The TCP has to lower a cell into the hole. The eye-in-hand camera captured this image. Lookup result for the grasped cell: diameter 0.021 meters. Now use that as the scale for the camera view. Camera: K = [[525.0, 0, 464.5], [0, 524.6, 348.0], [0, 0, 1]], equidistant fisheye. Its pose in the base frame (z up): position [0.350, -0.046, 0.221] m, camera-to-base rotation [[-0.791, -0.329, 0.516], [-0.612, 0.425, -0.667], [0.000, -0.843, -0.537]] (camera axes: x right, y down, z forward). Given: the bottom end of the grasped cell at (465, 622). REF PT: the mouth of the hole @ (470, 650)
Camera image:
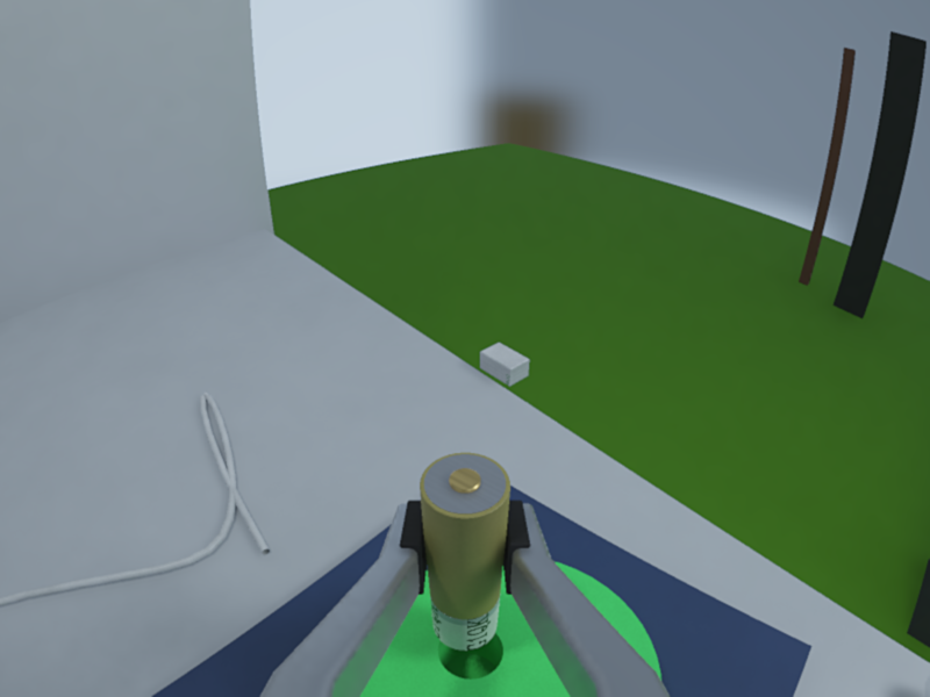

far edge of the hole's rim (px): (470, 622)
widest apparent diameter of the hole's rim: 65 px
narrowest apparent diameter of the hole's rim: 56 px
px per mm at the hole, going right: 2.9
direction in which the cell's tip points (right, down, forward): [0.00, 0.84, 0.54]
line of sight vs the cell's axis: 28 degrees
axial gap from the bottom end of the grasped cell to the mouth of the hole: 12 mm
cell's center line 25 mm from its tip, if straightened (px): (465, 584)
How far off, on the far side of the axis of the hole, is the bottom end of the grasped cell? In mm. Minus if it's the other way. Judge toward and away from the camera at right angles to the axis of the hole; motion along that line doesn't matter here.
+5
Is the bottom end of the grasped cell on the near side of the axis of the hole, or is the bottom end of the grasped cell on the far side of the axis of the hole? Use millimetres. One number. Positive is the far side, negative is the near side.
+5
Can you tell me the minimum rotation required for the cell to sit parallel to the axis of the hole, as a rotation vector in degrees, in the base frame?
[0, 0, 0]
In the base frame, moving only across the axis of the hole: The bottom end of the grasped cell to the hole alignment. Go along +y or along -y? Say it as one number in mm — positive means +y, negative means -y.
+3
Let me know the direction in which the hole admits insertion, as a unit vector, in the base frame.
[0.00, 0.00, -1.00]
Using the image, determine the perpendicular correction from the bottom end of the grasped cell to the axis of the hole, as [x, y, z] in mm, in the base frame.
[-4.6, 2.7, 0.0]
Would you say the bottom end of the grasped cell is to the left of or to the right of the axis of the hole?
left
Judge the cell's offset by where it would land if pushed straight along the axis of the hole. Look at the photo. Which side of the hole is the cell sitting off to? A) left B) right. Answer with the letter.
A
